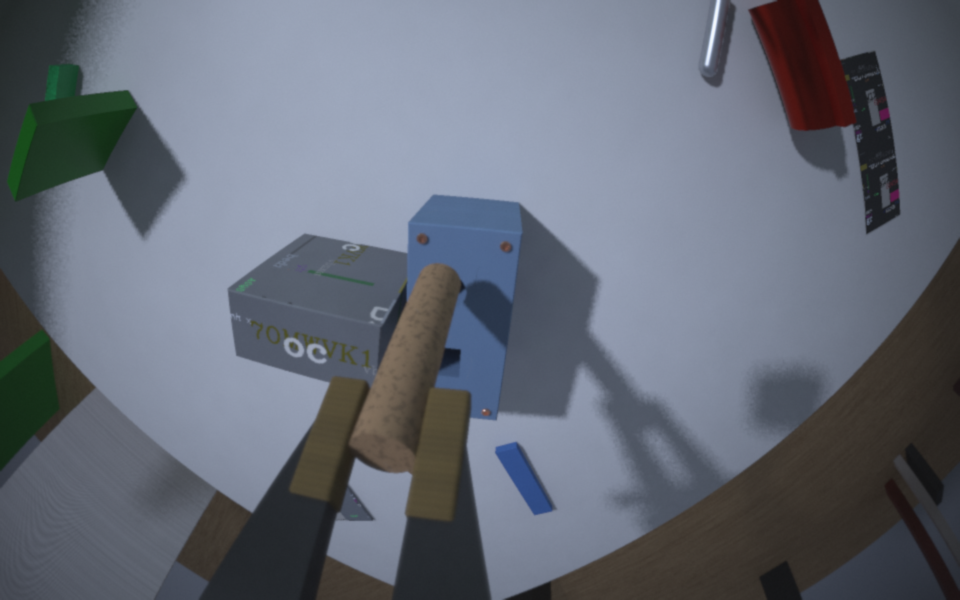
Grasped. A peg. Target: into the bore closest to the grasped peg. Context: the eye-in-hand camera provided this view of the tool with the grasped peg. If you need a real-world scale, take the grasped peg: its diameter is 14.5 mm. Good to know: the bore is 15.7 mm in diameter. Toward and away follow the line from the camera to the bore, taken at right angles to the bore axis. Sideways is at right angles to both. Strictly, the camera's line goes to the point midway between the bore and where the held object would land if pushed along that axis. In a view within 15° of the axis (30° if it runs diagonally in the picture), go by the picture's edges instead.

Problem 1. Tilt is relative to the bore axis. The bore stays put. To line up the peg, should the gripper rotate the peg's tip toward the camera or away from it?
Rotate the tip 8° away from the camera.
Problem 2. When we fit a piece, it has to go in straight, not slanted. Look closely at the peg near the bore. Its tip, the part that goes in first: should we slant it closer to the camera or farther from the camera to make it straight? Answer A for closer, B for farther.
B
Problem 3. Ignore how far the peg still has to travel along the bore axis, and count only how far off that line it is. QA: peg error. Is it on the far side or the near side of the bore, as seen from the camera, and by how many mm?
Near side, 10.4 mm
